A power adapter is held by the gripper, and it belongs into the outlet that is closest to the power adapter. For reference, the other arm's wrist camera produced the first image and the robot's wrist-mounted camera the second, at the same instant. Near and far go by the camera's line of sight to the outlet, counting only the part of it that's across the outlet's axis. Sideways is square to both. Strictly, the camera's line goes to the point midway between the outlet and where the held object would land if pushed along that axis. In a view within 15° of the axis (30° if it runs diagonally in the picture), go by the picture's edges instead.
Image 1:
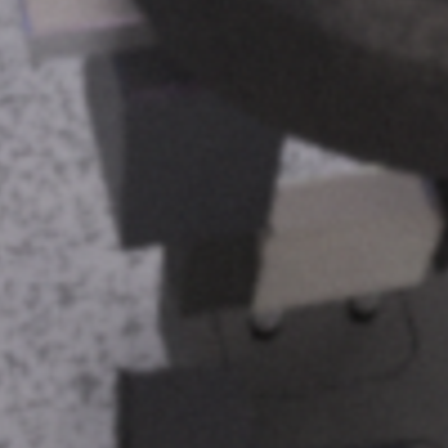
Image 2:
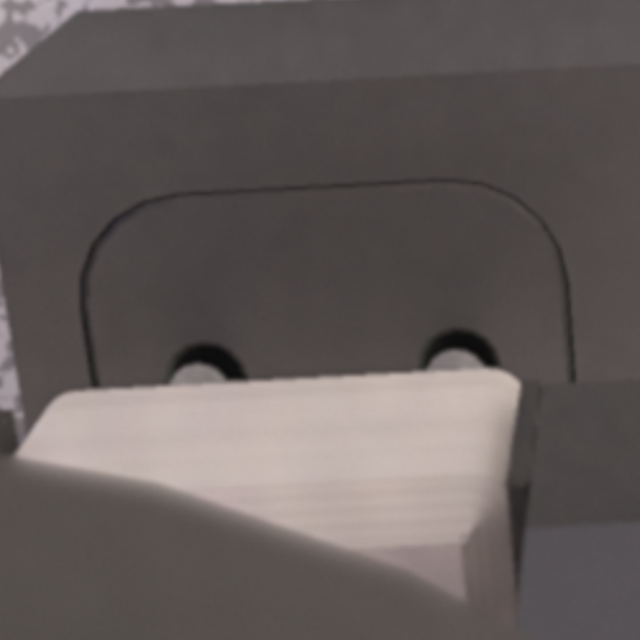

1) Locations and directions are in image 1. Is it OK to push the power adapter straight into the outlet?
Yes. It's lined up and straight, so push it straight in.
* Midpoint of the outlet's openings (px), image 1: [312, 318]
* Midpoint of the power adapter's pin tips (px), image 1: [314, 311]
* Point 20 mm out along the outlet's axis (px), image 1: [328, 265]
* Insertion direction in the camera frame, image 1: [-0.05, 0.42, 0.91]
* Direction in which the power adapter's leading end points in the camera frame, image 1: [-0.05, 0.42, 0.91]
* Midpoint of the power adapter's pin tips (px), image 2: [328, 383]
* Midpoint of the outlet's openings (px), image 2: [333, 373]
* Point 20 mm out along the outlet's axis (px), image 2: [295, 476]
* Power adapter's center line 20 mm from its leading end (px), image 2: [289, 489]
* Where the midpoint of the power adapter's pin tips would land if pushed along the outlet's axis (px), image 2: [333, 371]
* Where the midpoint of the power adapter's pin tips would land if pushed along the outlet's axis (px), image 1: [312, 317]
